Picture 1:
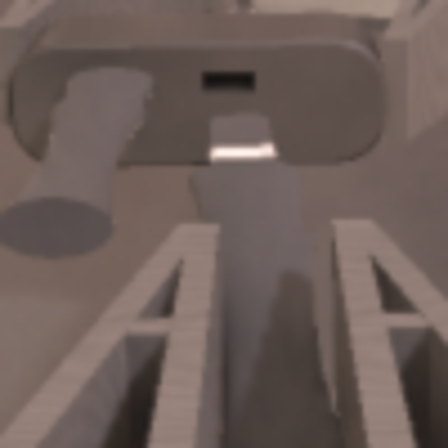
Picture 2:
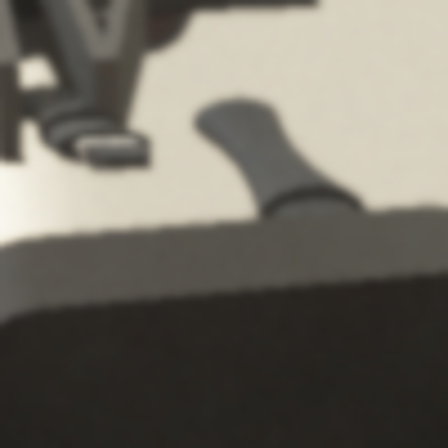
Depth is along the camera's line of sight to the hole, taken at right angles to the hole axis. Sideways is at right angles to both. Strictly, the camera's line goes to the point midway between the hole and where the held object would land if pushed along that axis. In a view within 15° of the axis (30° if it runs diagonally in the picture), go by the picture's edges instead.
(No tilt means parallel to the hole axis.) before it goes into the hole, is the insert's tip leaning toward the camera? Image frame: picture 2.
yes
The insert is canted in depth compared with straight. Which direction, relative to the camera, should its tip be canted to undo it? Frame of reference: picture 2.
Away from the camera
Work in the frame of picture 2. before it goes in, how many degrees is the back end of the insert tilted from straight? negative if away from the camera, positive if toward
-5.5°
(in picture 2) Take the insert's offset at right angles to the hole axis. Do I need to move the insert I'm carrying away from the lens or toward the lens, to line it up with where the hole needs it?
I need to move it away from the lens.
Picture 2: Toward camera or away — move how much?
3.1 mm away from the camera.
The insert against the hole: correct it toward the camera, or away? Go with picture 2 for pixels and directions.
away
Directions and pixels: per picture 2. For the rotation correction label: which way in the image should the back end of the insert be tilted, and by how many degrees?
Right, 6.6°
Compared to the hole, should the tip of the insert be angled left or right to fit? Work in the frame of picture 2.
Left.
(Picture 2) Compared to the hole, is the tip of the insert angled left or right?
Right.
